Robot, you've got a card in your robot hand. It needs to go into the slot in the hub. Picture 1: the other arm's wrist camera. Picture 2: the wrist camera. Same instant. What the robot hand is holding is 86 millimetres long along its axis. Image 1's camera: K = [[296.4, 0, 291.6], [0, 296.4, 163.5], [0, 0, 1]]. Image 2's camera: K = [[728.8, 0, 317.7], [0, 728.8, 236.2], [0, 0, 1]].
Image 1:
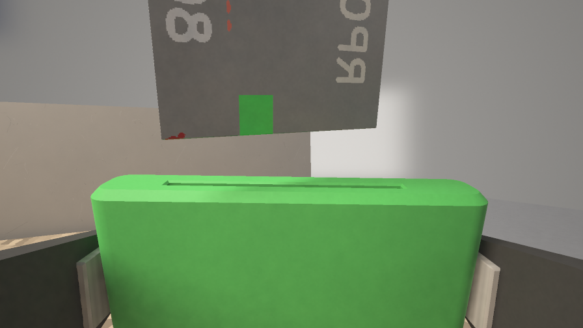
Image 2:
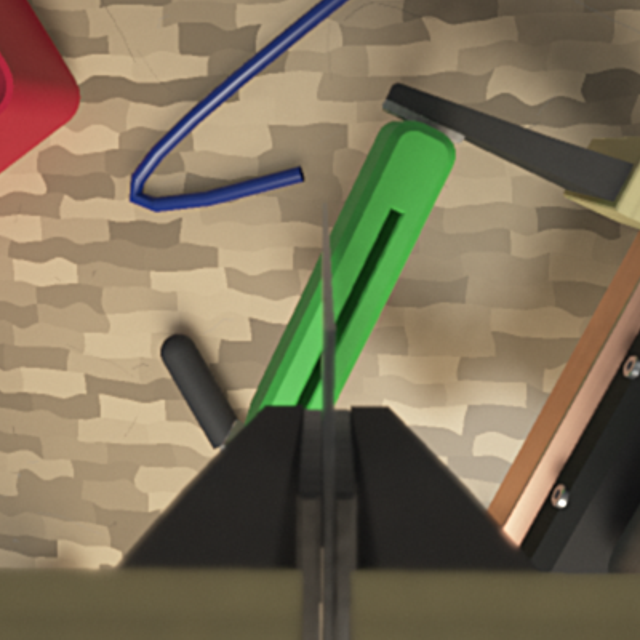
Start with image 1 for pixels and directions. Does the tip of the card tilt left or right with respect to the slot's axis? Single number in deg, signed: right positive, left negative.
0
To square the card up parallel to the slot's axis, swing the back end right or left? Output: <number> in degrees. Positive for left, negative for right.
0
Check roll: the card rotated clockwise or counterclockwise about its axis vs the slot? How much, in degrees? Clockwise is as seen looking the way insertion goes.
25 degrees counterclockwise
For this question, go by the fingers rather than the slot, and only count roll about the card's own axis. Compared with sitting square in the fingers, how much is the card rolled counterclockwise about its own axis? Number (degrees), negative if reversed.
0
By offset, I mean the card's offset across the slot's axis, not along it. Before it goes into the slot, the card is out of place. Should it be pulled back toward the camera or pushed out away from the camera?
Pulled back
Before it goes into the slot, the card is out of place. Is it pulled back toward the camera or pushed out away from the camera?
Pushed out
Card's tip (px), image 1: (285, 133)
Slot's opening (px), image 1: (285, 184)
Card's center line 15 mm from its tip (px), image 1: (286, 66)
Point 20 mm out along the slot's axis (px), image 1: (285, 97)
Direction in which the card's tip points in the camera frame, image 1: [-0.02, 0.96, 0.27]
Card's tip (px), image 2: (324, 337)
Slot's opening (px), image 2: (339, 327)
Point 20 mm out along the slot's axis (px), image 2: (341, 358)
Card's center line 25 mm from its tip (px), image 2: (324, 382)
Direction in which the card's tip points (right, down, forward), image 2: [0.00, -0.16, 0.99]
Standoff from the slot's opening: 11.7 mm
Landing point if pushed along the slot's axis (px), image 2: (324, 321)
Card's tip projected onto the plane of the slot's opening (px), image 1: (284, 179)
